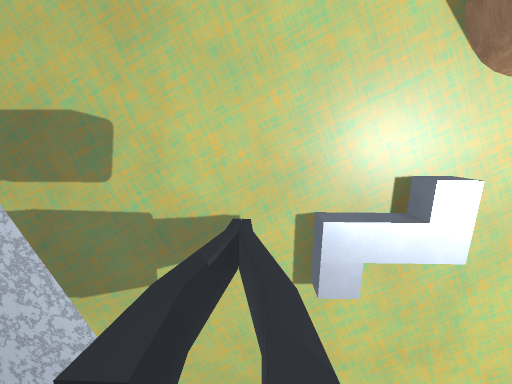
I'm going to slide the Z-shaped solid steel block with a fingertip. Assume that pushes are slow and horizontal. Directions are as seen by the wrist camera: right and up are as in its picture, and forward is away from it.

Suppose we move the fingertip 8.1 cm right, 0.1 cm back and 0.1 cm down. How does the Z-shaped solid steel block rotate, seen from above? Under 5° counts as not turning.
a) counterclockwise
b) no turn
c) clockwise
b
